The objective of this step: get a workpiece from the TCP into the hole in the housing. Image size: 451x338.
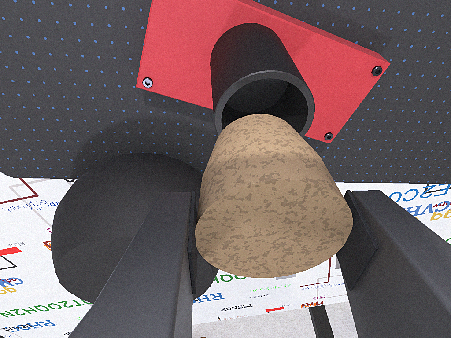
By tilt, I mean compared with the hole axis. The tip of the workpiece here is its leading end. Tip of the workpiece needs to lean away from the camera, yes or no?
No
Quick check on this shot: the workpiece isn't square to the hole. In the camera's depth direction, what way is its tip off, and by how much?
Away from the camera, 3°
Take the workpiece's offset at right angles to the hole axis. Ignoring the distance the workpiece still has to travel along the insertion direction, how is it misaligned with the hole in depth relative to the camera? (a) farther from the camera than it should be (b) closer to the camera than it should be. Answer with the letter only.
b
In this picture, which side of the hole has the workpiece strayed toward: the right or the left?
It has strayed toward the left.
